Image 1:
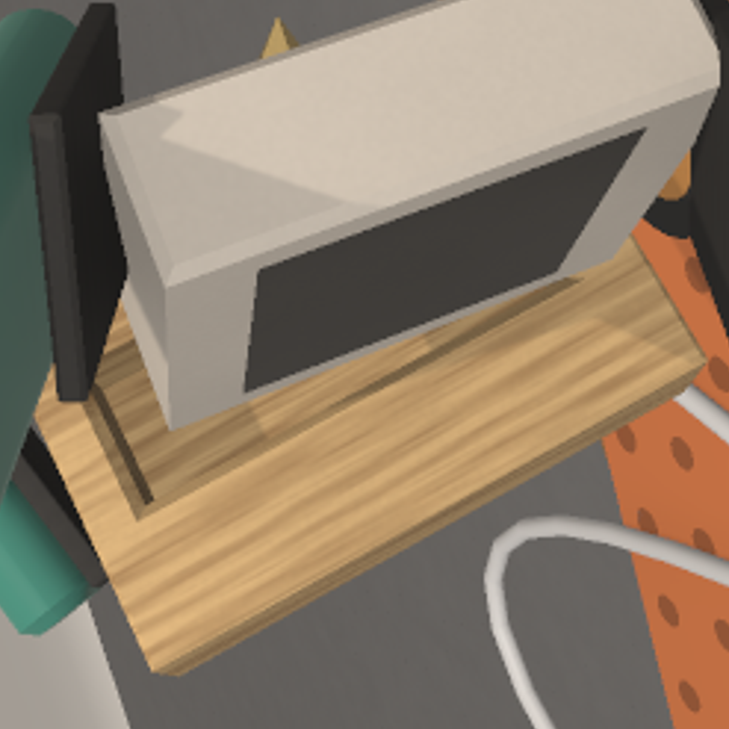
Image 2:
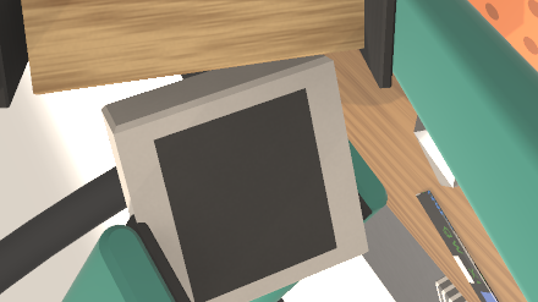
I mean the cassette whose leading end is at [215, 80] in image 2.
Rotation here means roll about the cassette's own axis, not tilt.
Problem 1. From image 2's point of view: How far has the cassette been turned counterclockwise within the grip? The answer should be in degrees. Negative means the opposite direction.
-22

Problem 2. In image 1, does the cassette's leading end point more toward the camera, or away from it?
away
